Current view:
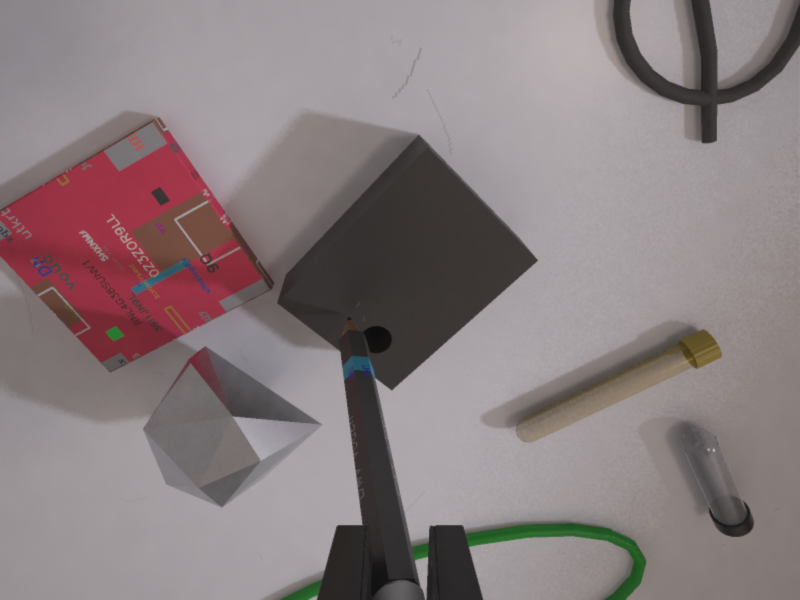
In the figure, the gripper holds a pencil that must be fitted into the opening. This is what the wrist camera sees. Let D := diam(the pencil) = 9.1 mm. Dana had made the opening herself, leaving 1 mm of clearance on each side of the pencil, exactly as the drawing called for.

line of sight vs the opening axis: 30°
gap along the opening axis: 2.3 mm
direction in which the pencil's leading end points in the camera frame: [-0.17, -0.46, 0.87]
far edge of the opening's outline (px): [376, 353]
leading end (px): [349, 317]
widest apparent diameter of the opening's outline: 32 px
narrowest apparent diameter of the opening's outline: 27 px
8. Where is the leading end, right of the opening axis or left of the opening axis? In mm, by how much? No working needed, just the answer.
left, 9.1 mm
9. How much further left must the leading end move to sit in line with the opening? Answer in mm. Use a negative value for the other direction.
-9.1
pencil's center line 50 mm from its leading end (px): [365, 414]
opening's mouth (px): [376, 339]
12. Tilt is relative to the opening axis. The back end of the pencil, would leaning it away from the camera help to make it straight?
No
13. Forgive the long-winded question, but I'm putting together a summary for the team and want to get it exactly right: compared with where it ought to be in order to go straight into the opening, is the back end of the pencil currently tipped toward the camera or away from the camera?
Away
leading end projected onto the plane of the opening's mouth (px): [349, 314]
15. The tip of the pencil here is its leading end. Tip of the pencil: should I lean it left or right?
Right.
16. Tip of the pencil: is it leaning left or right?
Left.
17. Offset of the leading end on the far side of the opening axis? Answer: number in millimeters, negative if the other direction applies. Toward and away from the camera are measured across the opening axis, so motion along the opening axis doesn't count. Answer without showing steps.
-10.1
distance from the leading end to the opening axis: 13.6 mm
